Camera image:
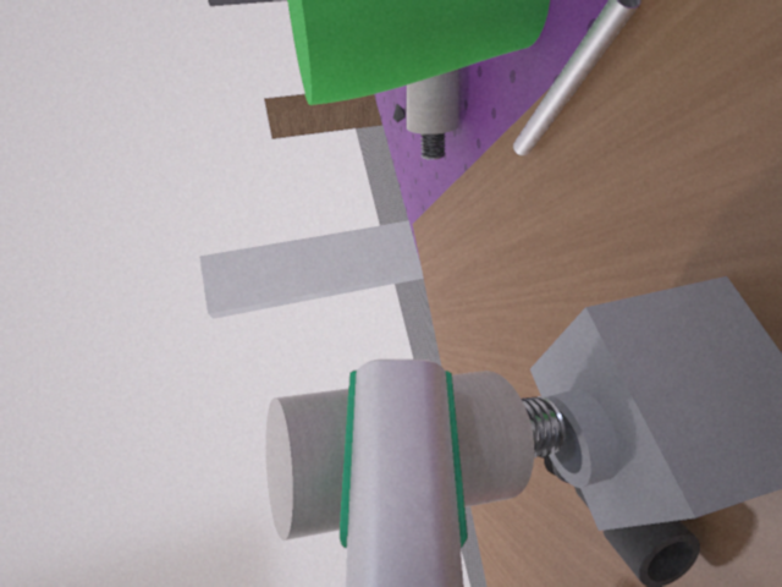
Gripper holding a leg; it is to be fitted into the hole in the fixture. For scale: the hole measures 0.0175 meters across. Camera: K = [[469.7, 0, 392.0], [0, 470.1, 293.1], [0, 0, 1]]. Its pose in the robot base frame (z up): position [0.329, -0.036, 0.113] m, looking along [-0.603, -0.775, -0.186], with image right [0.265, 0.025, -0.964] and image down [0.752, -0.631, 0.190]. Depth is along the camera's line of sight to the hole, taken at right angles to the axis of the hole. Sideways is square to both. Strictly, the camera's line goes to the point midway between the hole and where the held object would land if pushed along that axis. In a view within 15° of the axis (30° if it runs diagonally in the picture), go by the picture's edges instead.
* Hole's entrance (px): x=562, y=440
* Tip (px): x=545, y=424
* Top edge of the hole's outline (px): x=551, y=409
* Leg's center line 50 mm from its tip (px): x=378, y=450
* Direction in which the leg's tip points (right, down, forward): [0.91, 0.00, 0.42]
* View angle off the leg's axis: 49 degrees
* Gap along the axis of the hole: 3.6 mm
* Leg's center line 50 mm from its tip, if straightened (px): x=368, y=472
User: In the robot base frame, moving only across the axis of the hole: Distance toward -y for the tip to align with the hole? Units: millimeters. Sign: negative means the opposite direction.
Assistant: +2.3
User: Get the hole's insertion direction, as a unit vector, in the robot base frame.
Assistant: [0.00, 0.00, -1.00]
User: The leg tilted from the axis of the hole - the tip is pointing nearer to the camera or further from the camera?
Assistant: Further
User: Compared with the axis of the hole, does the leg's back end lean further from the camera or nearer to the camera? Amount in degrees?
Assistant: Nearer, 17 degrees
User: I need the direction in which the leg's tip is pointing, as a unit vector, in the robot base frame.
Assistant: [-0.01, -0.30, -0.95]
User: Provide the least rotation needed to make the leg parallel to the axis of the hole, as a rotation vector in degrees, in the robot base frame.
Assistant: [18, -1, 0]
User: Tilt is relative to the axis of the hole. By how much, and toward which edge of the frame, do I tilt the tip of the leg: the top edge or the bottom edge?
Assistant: 4° toward the top edge
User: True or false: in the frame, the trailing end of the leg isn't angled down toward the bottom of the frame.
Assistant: True
